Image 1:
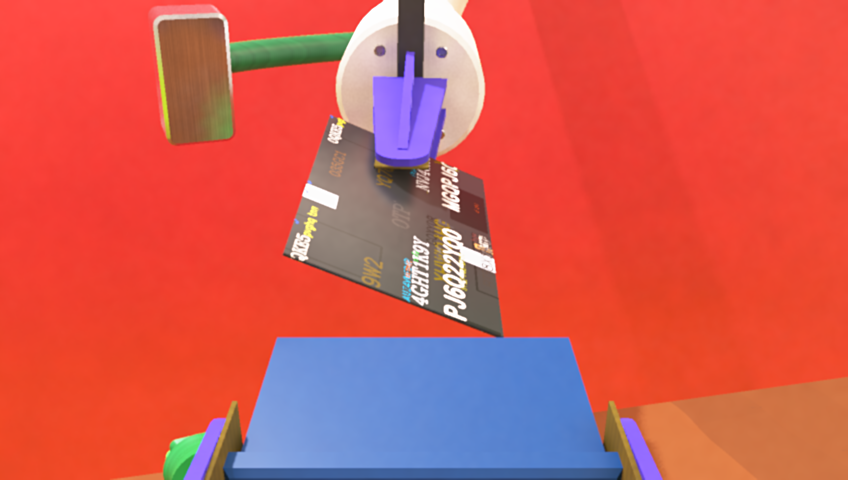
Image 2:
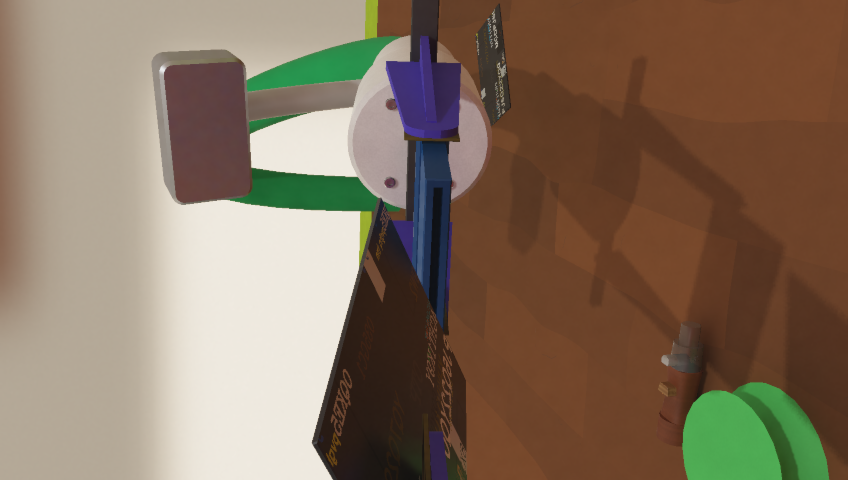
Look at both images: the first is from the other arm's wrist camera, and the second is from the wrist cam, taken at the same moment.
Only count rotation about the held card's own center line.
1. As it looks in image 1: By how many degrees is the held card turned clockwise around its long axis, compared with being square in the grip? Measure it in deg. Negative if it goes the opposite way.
23
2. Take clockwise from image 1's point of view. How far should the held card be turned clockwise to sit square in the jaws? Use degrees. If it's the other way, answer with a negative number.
-23
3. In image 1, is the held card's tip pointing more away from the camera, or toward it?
Toward
